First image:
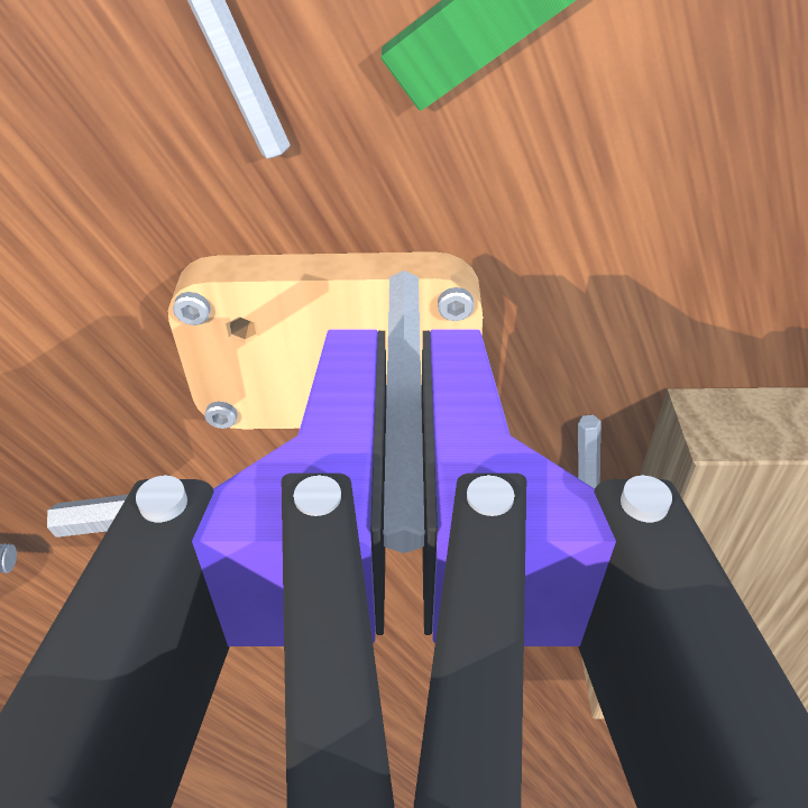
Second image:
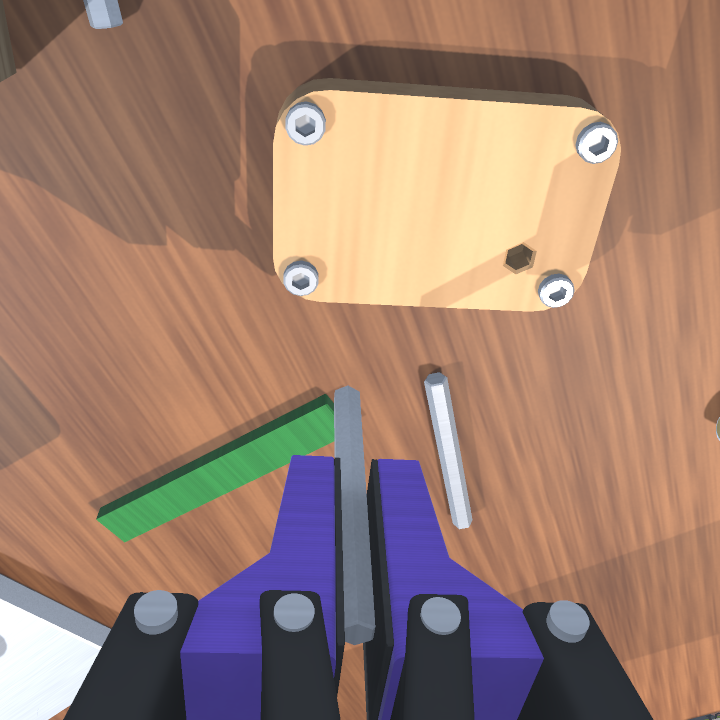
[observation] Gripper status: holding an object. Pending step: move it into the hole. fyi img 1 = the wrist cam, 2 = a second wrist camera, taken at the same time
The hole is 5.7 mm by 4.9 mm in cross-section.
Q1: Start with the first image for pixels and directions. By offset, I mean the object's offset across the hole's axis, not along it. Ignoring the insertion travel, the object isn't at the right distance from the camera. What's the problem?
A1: It's too close to the camera.
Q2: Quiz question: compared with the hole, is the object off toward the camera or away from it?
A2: Toward it
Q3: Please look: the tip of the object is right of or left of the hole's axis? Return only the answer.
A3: Right
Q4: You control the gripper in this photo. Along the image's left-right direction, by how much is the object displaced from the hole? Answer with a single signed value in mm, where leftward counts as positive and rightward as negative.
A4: -27 mm
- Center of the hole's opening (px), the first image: [242, 330]
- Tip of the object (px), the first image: [403, 282]
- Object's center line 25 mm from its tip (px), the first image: [403, 390]
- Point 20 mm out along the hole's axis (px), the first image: [225, 401]
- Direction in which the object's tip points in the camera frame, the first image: [0.00, -0.71, 0.71]
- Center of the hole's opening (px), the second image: [519, 258]
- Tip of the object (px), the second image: [346, 395]
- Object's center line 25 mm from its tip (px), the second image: [350, 491]
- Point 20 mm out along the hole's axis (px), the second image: [547, 311]
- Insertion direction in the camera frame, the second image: [-0.04, -0.57, 0.82]
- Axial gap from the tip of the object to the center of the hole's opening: 16 mm
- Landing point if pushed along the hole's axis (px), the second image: [344, 348]
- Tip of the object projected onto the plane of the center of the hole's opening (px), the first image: [403, 228]
